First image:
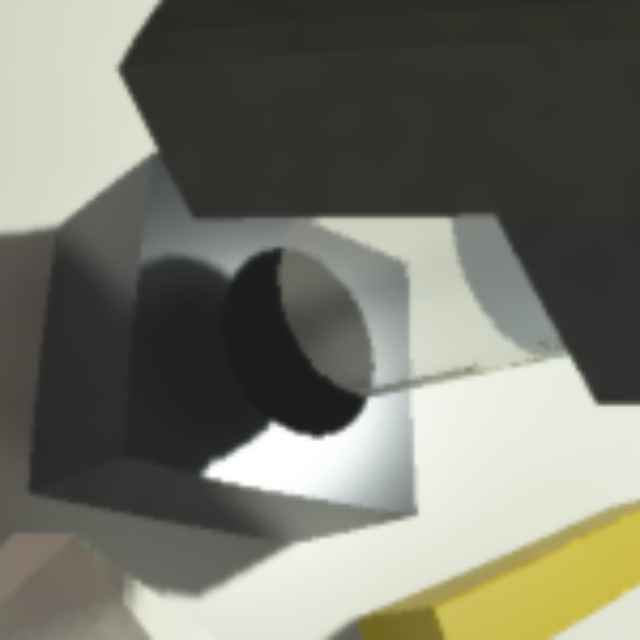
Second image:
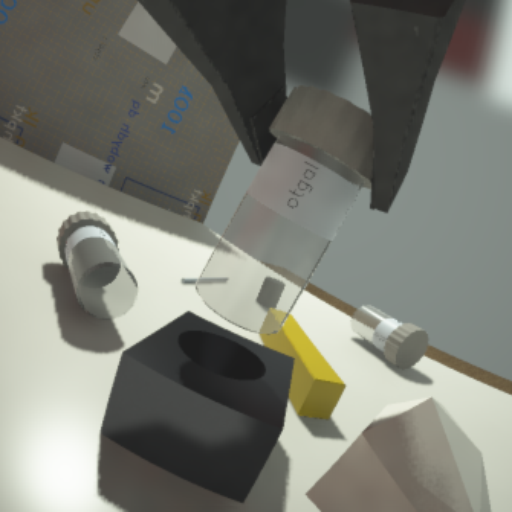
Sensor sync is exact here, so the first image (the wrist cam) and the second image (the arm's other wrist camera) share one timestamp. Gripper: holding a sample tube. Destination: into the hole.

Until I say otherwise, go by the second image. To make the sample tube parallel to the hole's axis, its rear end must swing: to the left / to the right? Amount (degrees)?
left, 7 degrees
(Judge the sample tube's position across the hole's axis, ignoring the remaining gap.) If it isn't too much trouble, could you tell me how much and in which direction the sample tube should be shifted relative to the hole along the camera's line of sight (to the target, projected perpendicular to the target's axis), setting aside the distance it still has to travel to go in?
4 mm away from the camera
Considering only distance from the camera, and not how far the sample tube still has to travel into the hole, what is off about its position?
It is too close to the camera
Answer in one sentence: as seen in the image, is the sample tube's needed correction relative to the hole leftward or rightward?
Its needed correction is rightward.
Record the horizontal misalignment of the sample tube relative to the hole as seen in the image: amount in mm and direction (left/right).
1 mm left
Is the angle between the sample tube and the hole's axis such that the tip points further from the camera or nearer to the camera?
further
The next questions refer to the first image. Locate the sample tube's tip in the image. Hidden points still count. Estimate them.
[359, 293]
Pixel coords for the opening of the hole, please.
[302, 341]
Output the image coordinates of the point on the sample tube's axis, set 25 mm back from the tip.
[494, 250]
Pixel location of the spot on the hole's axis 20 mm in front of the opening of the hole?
[394, 301]
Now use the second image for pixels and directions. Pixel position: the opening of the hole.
[222, 354]
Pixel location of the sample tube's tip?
[236, 308]
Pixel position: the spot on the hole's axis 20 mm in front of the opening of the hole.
[244, 300]
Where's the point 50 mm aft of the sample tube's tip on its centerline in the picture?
[320, 161]
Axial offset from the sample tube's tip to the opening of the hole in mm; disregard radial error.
18 mm
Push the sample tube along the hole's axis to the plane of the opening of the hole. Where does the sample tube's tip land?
[216, 357]
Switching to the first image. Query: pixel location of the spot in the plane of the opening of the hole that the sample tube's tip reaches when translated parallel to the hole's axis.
[280, 329]
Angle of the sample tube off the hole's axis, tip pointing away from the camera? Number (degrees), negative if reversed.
+5
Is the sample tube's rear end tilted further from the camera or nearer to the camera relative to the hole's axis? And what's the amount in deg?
nearer, 5 degrees
